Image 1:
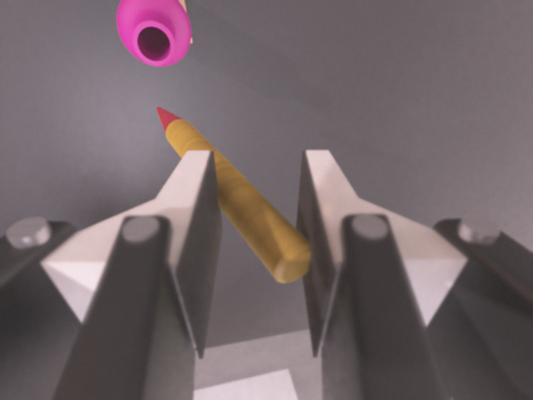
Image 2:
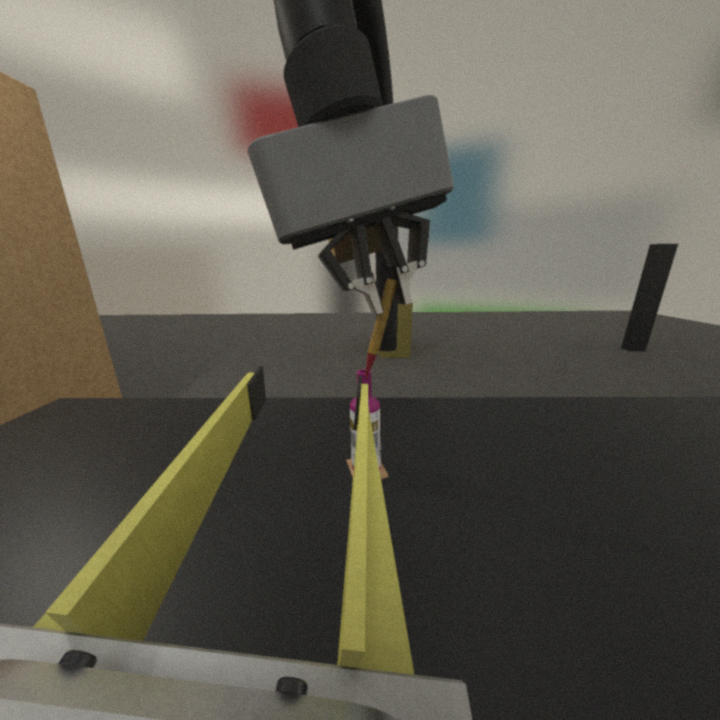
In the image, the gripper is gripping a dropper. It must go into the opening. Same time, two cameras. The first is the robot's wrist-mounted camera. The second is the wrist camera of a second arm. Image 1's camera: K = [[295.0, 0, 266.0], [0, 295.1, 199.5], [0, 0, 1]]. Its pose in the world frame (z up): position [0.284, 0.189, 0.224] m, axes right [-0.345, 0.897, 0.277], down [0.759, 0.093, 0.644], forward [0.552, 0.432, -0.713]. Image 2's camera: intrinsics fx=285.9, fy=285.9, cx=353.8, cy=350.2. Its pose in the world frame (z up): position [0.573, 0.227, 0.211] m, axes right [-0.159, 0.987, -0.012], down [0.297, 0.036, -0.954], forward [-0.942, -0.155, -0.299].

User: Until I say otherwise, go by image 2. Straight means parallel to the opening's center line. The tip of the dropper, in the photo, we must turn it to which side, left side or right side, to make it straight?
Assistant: right
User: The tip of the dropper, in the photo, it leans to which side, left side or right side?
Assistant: left
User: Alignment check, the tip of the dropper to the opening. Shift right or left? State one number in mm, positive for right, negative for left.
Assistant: -1.5
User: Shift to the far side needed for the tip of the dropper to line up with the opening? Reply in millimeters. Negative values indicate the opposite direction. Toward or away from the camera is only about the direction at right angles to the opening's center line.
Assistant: +22.2
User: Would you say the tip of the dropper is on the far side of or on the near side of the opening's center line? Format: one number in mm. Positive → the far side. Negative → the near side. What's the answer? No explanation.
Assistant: -22.2
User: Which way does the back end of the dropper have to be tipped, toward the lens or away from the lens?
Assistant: Toward the lens
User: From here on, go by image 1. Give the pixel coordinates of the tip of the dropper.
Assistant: (158, 108)
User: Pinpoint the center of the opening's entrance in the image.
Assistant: (154, 44)
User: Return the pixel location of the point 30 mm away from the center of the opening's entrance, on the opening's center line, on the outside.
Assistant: (152, 65)
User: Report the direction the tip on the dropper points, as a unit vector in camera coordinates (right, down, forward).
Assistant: [-0.53, -0.53, 0.66]
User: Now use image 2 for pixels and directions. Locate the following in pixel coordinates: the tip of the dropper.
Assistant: (365, 378)
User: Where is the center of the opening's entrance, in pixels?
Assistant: (364, 371)
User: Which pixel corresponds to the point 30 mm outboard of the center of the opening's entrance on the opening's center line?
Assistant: (363, 341)
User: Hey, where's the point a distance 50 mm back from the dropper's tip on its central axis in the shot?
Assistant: (380, 325)
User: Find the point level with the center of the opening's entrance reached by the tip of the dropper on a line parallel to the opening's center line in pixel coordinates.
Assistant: (365, 378)
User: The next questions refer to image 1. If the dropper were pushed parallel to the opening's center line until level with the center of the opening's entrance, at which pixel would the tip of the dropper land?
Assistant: (158, 108)
